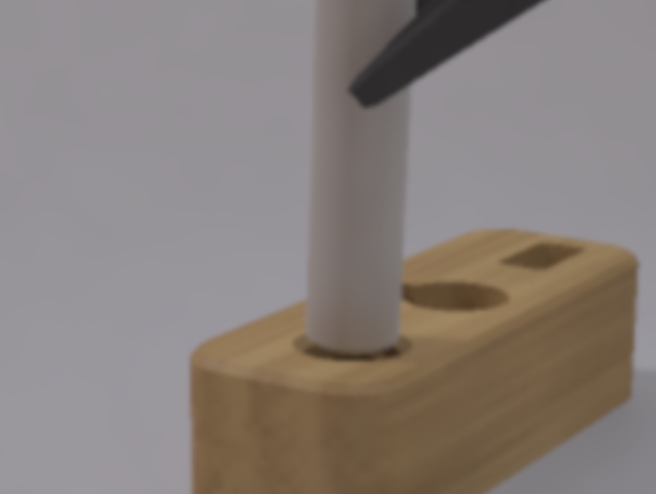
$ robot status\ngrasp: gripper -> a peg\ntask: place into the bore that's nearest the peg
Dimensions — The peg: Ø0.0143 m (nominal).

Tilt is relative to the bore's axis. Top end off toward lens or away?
toward

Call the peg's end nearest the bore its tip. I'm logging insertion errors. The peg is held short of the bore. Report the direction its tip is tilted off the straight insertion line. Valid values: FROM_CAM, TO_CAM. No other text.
FROM_CAM

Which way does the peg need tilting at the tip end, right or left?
Right

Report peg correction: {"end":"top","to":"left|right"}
{"end":"top","to":"left"}
